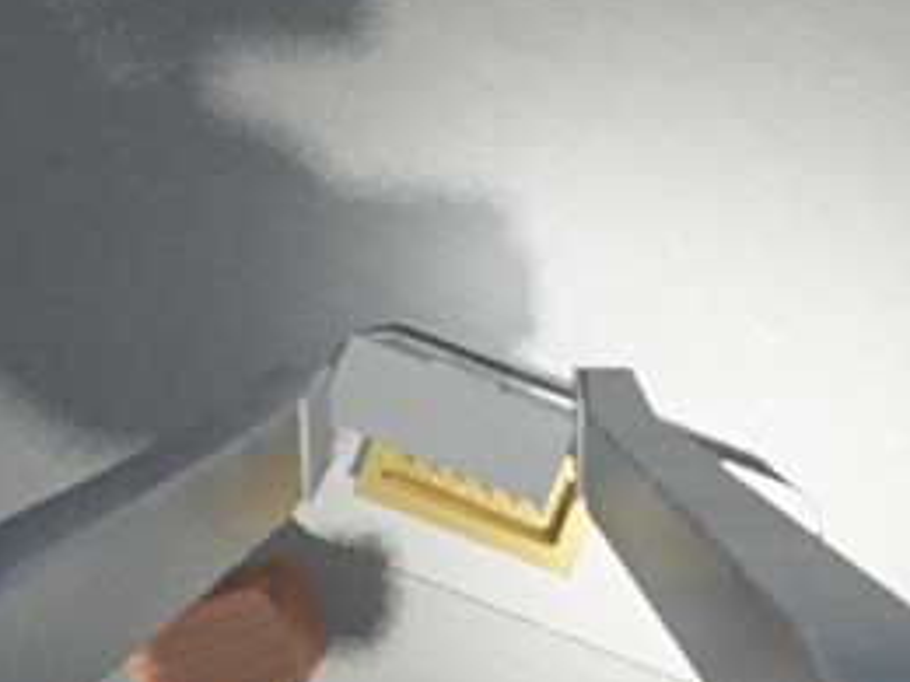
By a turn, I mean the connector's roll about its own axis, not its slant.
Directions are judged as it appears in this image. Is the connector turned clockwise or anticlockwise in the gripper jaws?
clockwise
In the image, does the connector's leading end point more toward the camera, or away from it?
away
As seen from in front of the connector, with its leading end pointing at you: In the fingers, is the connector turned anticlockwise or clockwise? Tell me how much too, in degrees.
anticlockwise, 21 deg
